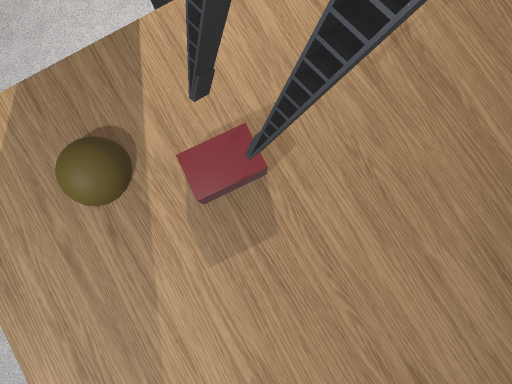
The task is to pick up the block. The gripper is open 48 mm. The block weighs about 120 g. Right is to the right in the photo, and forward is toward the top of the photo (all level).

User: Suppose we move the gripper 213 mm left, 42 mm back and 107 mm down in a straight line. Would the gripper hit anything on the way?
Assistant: No
